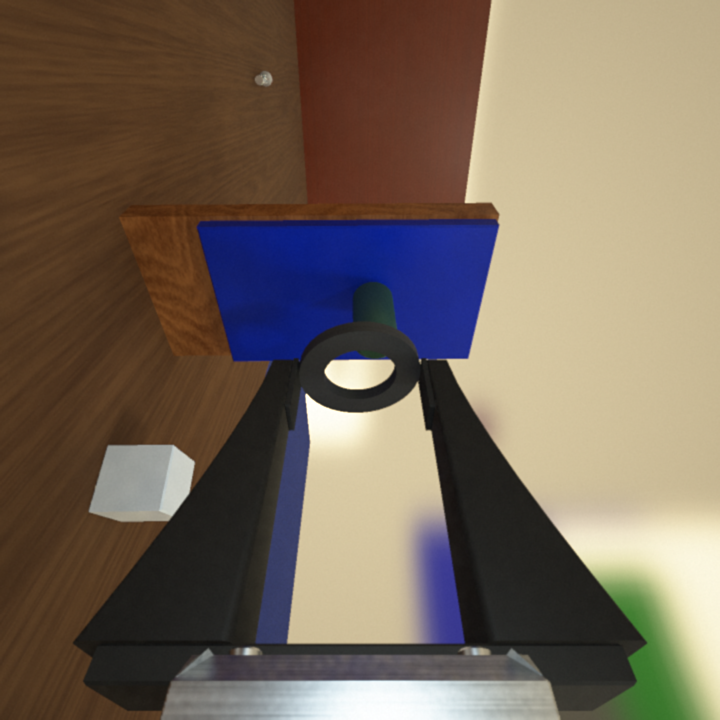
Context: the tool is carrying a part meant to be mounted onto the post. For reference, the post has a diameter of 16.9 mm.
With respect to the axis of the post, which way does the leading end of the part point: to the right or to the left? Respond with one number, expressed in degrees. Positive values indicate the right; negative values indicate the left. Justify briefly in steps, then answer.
Leading end at [359, 366]
10 mm back along its center line: [361, 387]
If it were straight, that would be at [359, 386]
The difference has a component of 1.4 px to the right
At about 3.0 px/mm, that's 1.4 / 3.0 = 0.5 mm
Its tail end leans asin(0.5 / 10) = 3° that way, so its leading end points to the left
So: -3

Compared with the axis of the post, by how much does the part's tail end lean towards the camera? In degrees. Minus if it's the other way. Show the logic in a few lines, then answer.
If it were straight, the part would be seen about 42° from end-on
It's seen about 47° from end-on
Its tail end leans 47 - 42 = 5° further from the camera, so its leading end points nearer to the camera
So: -5
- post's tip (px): [376, 345]
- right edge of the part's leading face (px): [418, 361]
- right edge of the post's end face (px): [393, 344]
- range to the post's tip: 15.1 cm
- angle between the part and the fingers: 7°
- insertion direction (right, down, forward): [-0.02, -0.66, 0.75]
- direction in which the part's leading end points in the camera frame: [-0.07, -0.71, 0.70]
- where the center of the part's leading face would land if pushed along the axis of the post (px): [359, 348]
